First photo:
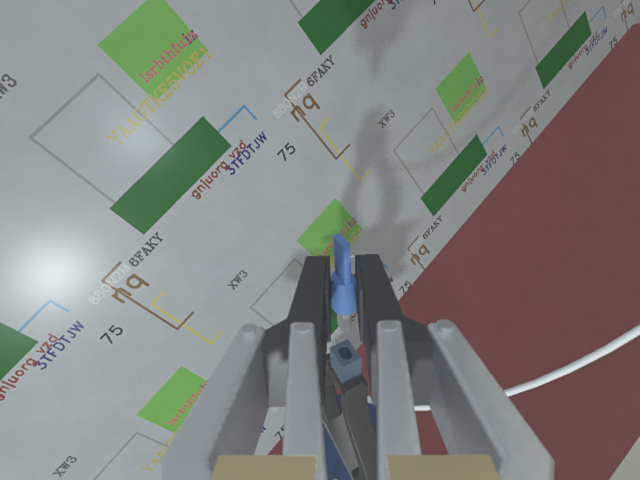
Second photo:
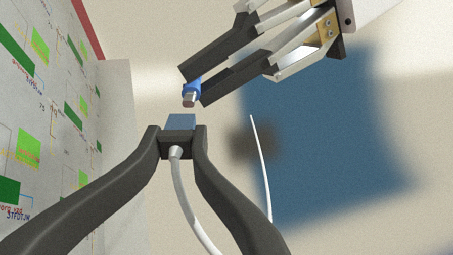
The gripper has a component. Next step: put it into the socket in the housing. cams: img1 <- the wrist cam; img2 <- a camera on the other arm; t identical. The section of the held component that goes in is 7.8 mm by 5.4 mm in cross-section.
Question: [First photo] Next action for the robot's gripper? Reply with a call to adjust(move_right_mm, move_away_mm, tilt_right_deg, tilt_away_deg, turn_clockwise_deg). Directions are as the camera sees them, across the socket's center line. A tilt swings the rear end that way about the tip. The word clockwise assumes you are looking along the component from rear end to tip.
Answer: adjust(0.0, 0.0, 0, 0, 0)
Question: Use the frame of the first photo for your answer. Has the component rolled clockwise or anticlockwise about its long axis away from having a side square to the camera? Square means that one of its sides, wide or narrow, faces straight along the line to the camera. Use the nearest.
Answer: anticlockwise
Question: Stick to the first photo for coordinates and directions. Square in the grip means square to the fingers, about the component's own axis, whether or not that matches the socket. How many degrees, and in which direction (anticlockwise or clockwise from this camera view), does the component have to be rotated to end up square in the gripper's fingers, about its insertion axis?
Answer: 28°, clockwise
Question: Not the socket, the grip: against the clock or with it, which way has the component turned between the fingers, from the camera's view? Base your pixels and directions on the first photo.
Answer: against
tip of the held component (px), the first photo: (344, 325)
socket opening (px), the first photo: (345, 352)
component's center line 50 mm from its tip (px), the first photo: (341, 244)
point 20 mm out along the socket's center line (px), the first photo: (344, 327)
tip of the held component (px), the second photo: (188, 104)
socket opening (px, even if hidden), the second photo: (183, 122)
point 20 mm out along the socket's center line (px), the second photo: (188, 105)
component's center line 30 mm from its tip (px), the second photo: (193, 85)
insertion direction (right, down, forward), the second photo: [0.02, 0.56, -0.83]
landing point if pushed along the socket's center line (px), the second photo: (183, 122)
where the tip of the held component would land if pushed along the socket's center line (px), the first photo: (345, 352)
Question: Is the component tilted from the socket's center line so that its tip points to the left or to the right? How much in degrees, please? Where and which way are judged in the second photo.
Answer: 0°
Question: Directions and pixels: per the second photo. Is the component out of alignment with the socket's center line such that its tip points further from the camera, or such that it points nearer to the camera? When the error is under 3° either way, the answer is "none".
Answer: none
